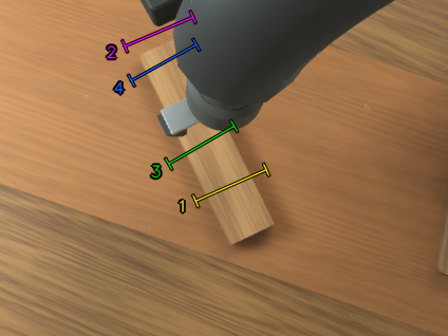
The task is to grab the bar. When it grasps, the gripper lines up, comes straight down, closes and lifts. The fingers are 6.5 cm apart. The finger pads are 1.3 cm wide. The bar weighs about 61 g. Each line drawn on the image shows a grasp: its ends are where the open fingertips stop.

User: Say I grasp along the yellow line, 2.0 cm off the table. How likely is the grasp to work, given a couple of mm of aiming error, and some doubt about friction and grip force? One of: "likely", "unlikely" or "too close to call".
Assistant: unlikely
